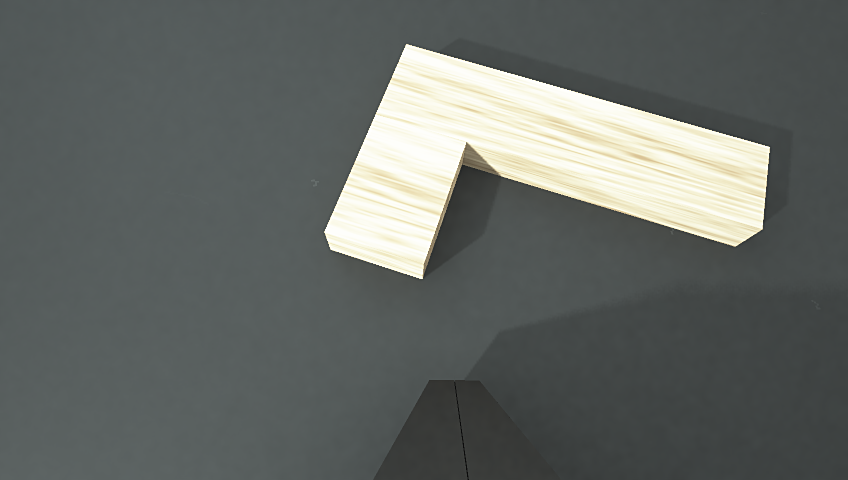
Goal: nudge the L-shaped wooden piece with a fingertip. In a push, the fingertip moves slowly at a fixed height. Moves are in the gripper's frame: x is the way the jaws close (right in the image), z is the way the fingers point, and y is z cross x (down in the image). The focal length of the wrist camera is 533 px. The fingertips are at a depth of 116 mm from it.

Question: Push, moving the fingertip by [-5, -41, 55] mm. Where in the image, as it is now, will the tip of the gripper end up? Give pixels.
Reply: [430, 130]

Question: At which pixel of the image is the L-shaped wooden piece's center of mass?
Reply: [524, 156]

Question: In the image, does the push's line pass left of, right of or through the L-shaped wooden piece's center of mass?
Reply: Left of it

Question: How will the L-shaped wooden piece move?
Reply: It slides, and turns clockwise by about 25° (seen from above).

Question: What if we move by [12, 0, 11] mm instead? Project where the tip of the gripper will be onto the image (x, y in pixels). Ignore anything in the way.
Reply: [499, 364]
